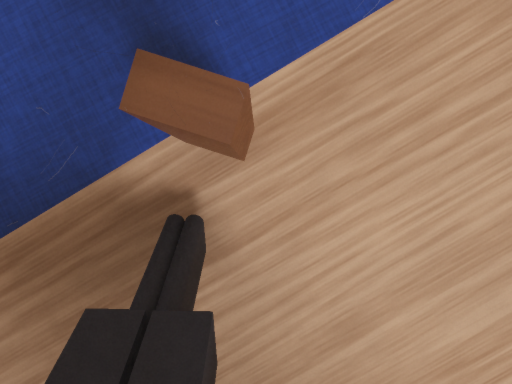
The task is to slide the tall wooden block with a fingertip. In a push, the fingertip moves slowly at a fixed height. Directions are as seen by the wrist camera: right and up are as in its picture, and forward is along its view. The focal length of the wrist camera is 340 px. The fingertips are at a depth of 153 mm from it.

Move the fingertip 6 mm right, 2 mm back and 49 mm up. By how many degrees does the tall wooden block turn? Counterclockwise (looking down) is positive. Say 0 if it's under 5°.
-49

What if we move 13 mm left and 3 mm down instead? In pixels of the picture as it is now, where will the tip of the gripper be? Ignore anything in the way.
(158, 240)

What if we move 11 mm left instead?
(163, 233)

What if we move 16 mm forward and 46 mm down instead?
(193, 321)

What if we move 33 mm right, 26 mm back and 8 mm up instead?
(261, 220)
